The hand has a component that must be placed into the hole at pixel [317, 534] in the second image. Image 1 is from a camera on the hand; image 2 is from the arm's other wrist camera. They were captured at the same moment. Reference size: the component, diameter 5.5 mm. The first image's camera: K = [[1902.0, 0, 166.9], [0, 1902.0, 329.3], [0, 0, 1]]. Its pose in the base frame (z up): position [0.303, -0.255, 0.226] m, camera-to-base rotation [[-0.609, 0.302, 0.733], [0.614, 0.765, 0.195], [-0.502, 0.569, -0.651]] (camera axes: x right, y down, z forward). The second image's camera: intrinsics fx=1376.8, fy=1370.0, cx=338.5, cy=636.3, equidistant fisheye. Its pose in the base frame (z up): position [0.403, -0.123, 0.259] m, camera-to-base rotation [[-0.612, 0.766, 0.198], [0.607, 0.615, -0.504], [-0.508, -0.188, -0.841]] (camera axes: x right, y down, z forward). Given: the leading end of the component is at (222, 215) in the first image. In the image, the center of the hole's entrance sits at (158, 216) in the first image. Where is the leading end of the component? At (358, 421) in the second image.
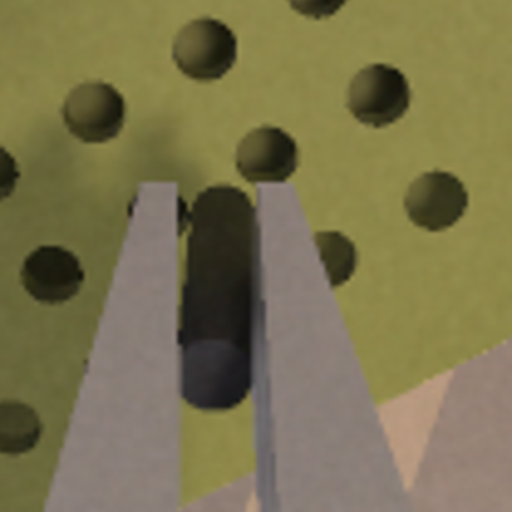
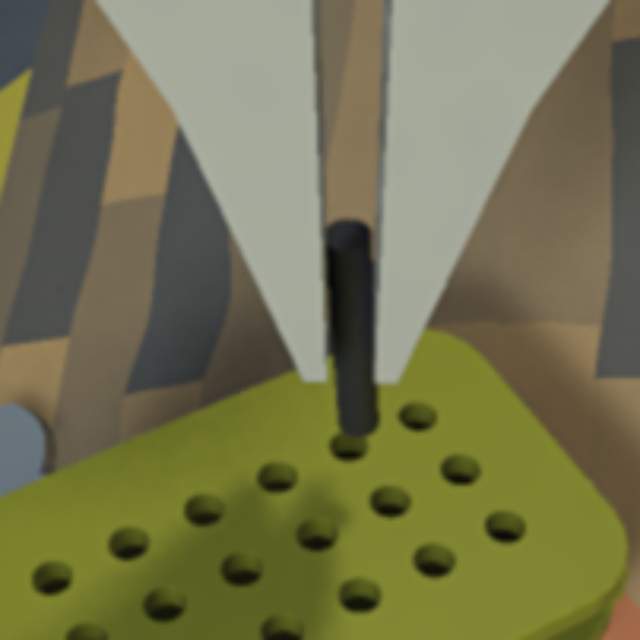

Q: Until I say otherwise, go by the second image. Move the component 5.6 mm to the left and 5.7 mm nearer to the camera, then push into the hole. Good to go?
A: No. Tilt the component's back end 3° to the right, pivoting on its tip. Then make that move, and push it straight in.
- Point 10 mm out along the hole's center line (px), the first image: (157, 251)
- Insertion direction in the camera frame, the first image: [0.00, -0.37, 0.93]
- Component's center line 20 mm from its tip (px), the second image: (352, 315)
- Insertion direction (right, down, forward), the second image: [0.00, 0.53, 0.85]
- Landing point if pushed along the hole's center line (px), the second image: (357, 501)
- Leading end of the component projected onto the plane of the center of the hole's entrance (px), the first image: (217, 157)
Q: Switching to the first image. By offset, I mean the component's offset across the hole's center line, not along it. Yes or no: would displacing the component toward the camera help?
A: No
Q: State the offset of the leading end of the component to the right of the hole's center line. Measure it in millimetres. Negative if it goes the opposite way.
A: +5.8
